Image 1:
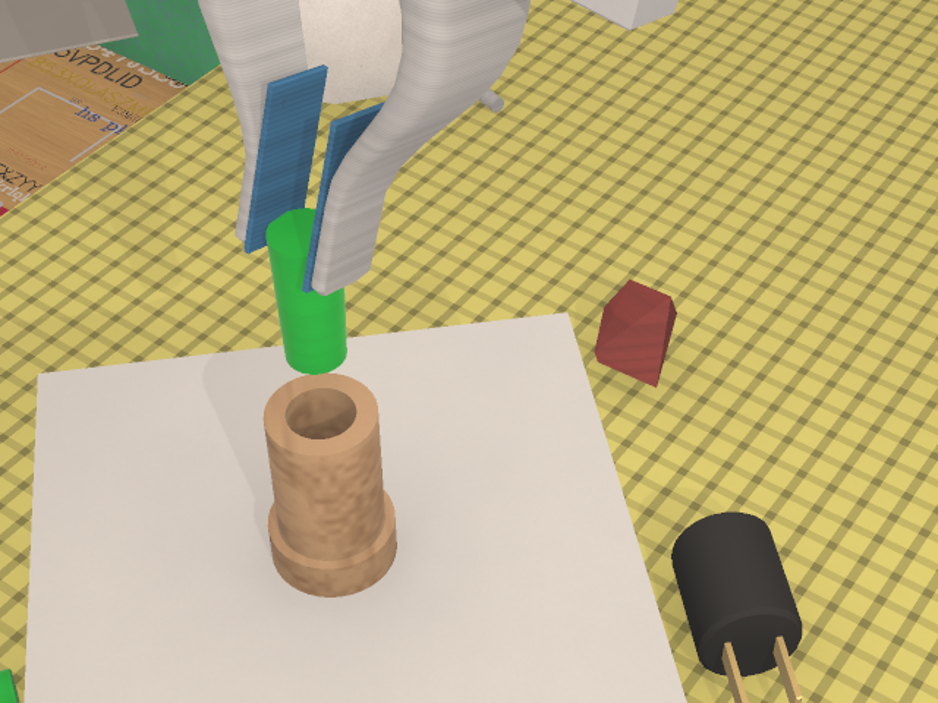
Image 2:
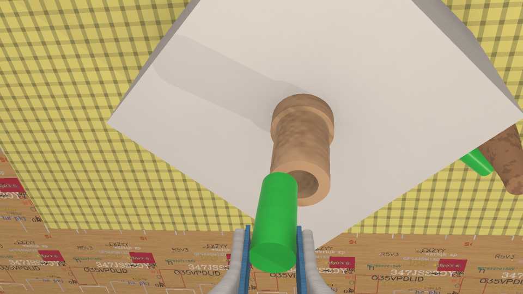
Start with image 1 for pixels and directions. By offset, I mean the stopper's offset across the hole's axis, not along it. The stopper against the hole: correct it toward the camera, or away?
toward the camera

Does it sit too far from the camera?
Yes.
